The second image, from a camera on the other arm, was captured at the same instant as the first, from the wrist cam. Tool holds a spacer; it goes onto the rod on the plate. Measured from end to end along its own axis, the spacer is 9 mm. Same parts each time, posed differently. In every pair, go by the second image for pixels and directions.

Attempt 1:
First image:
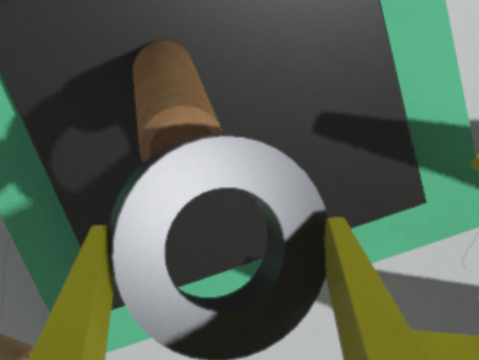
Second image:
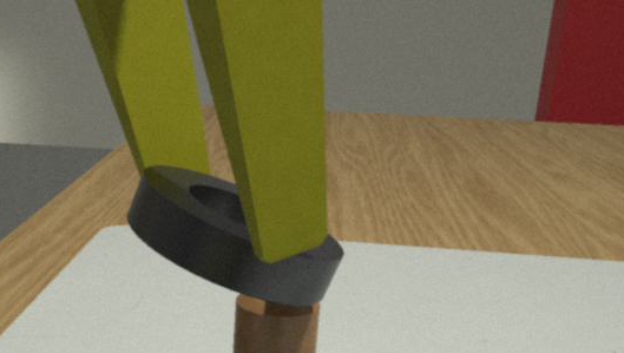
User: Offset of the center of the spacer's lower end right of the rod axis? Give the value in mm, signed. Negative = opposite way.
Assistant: -11.0
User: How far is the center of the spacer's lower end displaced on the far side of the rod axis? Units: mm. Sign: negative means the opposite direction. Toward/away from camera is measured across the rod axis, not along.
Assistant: -10.6
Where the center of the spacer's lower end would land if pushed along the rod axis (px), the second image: (223, 307)
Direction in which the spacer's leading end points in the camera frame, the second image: [-0.37, 0.87, 0.32]

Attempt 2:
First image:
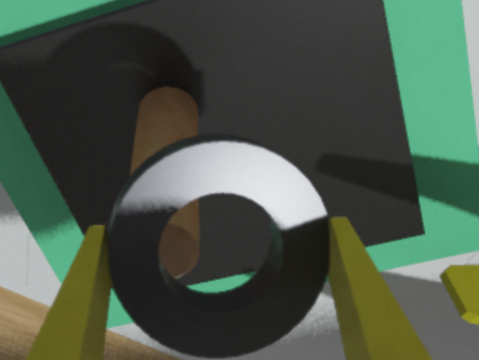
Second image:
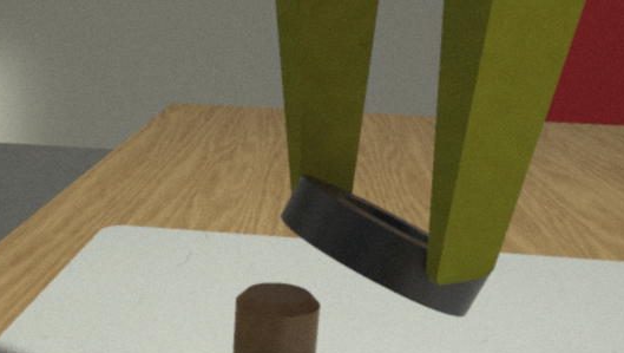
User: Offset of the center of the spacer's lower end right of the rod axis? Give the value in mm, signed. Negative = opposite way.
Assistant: 18.1
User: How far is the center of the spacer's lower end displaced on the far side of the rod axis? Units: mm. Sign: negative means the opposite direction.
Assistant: -2.2
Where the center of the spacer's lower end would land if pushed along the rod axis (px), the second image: (367, 304)
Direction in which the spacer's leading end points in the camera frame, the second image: [-0.44, 0.86, 0.25]

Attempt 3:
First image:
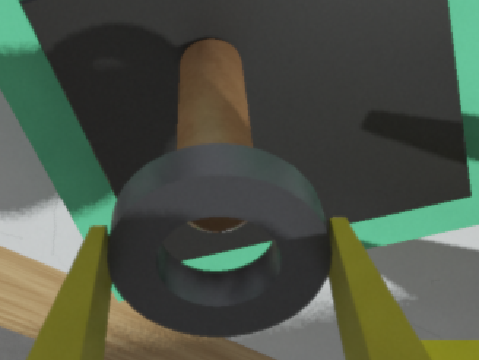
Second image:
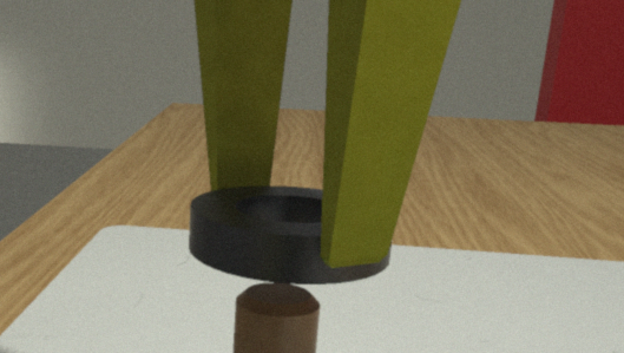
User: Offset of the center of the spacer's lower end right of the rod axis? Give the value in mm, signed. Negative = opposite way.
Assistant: 1.4
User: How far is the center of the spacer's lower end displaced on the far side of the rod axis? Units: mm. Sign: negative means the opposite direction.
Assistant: 1.3
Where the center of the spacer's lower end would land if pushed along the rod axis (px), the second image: (285, 291)
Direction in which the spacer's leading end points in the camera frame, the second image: [-0.04, 0.94, 0.33]
